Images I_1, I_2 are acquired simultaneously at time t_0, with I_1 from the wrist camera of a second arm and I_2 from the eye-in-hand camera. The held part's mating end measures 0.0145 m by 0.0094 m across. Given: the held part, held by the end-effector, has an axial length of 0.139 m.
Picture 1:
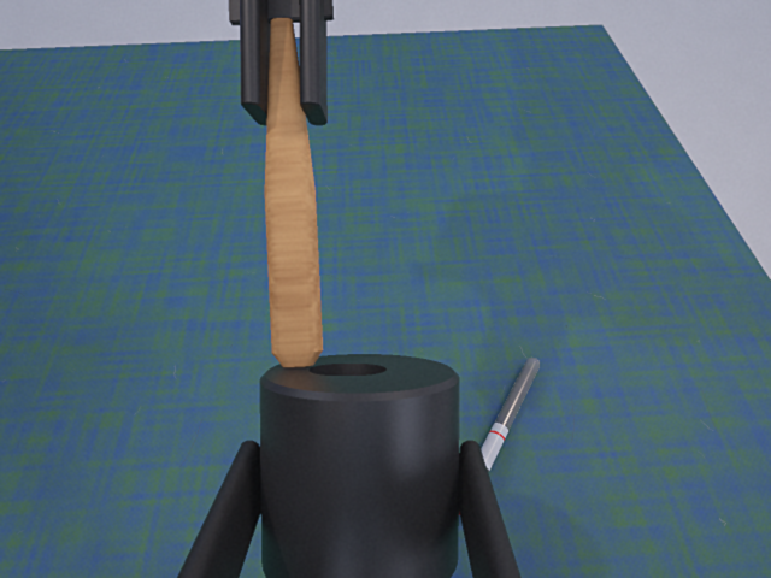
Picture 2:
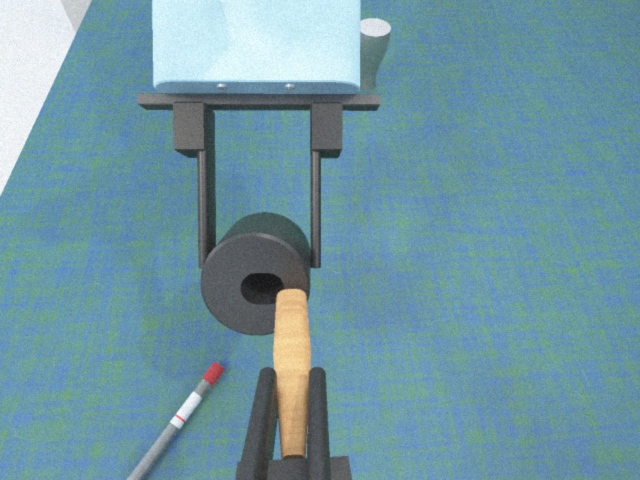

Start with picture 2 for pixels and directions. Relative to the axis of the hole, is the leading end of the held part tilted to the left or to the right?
left

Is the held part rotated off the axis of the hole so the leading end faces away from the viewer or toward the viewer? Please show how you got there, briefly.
If it were straight, the held part would be seen about 23° from end-on
It's seen about 27° from end-on
Its rear end leans 27 - 23 = 4° away from the viewer, so its leading end points toward the viewer
=> toward
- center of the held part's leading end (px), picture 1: (298, 365)
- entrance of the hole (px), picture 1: (347, 369)
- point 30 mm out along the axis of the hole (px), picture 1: (347, 261)
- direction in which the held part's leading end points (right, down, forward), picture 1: [0.05, 1.00, -0.03]
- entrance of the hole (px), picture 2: (262, 288)
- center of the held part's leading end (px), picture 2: (291, 294)
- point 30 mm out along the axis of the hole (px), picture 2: (254, 315)
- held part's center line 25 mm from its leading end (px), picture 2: (291, 320)
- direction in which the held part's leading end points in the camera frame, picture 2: [-0.07, -0.34, 0.94]
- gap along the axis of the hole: 0.5 mm
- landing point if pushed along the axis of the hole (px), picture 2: (291, 293)
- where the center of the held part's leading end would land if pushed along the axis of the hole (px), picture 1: (298, 367)

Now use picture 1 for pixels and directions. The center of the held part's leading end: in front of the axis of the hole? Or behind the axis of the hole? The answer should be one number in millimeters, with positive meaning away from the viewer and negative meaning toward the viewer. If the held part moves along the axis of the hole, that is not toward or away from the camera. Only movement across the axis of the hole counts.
+4.4

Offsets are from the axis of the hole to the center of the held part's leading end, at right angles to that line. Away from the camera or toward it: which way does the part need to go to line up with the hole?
toward
